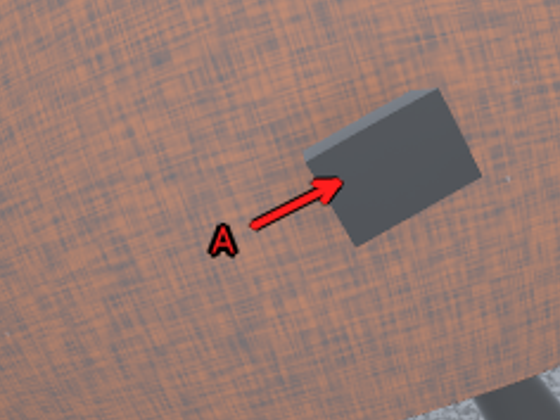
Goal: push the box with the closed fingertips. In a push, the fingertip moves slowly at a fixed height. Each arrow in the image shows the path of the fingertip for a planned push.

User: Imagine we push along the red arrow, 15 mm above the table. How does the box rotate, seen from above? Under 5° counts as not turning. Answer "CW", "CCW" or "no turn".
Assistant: no turn
